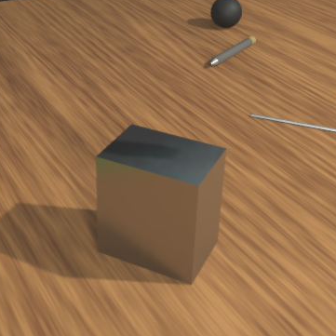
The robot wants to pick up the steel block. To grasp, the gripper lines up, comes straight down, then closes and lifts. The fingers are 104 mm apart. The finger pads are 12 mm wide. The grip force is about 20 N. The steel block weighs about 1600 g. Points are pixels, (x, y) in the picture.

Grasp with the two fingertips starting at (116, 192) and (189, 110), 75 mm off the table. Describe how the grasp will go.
The fingers miss it, and close on air.
